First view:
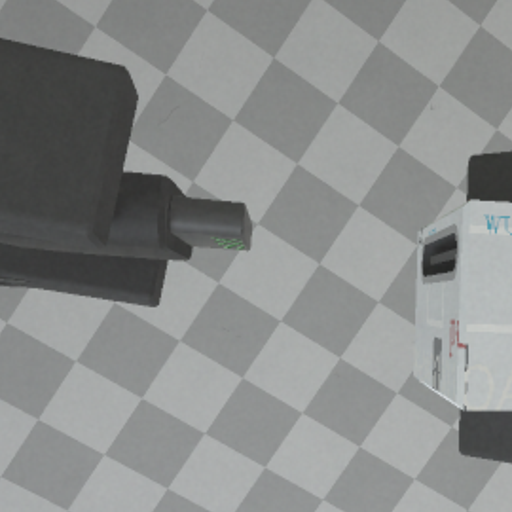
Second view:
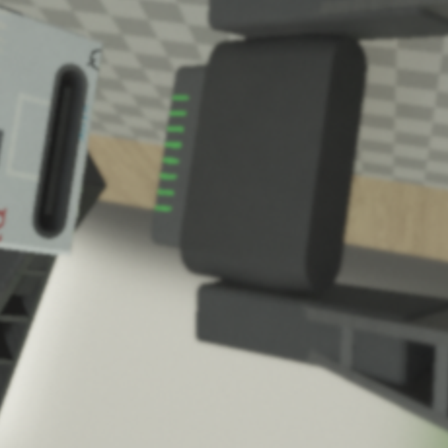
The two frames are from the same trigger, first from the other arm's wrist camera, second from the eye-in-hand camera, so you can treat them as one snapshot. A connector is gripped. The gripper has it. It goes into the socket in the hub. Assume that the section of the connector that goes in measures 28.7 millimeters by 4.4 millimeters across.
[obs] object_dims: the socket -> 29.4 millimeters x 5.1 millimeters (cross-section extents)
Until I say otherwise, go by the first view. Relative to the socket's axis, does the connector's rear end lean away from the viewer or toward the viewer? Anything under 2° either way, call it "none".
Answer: none
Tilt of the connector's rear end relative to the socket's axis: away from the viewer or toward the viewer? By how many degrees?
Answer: toward, 1°
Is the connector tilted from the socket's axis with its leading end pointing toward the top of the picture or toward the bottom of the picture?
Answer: down
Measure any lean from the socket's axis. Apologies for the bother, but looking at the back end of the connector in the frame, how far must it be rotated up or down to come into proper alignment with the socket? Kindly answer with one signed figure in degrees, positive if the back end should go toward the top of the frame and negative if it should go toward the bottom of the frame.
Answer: -2°
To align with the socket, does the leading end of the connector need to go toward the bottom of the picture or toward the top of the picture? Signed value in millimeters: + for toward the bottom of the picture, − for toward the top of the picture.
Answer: 2.5
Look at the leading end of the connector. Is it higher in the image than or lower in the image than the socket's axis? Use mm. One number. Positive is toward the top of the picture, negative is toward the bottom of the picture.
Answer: 2.5
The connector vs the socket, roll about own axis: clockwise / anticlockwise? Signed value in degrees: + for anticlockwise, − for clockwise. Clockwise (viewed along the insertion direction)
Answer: 0
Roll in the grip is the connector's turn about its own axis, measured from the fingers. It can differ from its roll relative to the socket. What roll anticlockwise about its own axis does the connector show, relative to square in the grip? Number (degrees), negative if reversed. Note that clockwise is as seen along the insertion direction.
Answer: -9
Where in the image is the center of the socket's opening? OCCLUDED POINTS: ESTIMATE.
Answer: [437, 257]
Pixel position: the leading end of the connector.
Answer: [248, 229]
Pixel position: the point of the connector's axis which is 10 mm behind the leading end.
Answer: [171, 222]
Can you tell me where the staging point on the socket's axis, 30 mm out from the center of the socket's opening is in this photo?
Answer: [222, 246]
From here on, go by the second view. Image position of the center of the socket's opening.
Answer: [60, 150]
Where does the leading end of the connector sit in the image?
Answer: [171, 155]
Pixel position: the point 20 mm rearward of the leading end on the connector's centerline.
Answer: [270, 159]
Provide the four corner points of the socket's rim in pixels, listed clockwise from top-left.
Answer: [61, 67], [84, 75], [59, 233], [35, 229]
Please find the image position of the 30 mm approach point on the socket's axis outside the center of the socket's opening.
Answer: [174, 151]
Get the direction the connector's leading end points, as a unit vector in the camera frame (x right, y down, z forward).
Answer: [-0.73, -0.05, 0.68]
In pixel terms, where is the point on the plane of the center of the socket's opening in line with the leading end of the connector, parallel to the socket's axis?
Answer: [72, 154]
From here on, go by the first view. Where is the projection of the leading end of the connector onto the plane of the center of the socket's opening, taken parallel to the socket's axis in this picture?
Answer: [438, 239]
